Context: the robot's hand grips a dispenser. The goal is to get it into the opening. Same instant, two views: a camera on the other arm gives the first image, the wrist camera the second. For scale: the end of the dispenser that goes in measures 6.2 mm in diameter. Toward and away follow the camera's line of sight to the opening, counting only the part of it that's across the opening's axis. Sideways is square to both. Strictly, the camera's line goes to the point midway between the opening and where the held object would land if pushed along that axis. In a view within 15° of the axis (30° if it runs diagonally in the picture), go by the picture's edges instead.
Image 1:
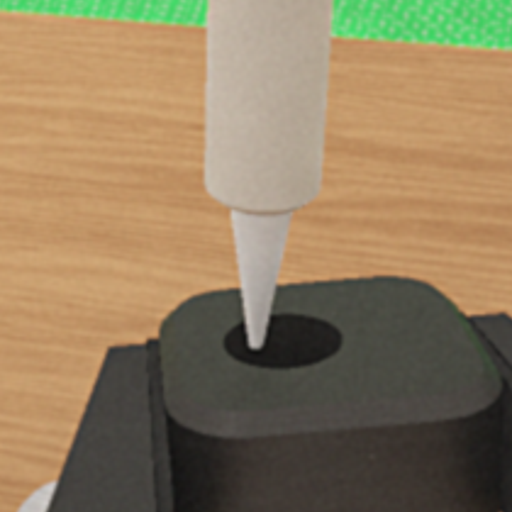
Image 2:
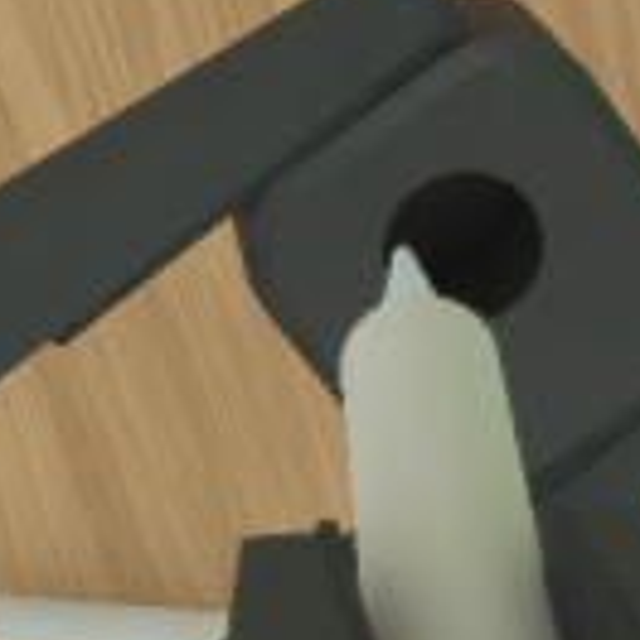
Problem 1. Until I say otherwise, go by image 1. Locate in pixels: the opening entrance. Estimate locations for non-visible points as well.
(282, 340)
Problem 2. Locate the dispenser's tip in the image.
(255, 344)
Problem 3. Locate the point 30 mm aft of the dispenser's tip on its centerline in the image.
(267, 60)
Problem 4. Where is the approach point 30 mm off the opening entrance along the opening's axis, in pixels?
(270, 53)
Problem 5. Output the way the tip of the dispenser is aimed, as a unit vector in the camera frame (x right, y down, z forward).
[-0.01, 0.89, 0.46]
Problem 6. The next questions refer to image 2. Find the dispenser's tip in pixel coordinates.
(402, 254)
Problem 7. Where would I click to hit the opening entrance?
(463, 248)
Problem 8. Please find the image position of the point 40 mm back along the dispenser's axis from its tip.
(445, 536)
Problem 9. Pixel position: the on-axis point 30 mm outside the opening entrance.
(540, 387)
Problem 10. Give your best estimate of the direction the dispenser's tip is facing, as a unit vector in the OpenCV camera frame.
[0.02, -0.43, 0.90]
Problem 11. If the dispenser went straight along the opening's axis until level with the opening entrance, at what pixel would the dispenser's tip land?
(399, 247)
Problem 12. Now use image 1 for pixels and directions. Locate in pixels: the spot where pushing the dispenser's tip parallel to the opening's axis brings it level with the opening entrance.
(256, 360)
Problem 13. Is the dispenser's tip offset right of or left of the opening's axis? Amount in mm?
left, 2.7 mm
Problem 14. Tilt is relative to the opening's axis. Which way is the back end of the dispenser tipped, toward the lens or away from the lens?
Toward the lens
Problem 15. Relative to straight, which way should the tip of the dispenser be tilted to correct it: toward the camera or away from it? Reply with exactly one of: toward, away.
toward
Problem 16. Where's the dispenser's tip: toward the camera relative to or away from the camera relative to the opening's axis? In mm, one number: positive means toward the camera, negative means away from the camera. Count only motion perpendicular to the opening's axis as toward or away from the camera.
4.1
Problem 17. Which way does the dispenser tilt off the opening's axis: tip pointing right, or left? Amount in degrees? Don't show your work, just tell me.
left, 5 degrees
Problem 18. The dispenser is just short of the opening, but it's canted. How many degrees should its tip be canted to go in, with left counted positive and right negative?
-5°
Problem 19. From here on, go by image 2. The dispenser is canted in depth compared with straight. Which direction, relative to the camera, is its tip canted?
Toward the camera
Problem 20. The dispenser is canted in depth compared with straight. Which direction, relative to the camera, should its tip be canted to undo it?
Away from the camera
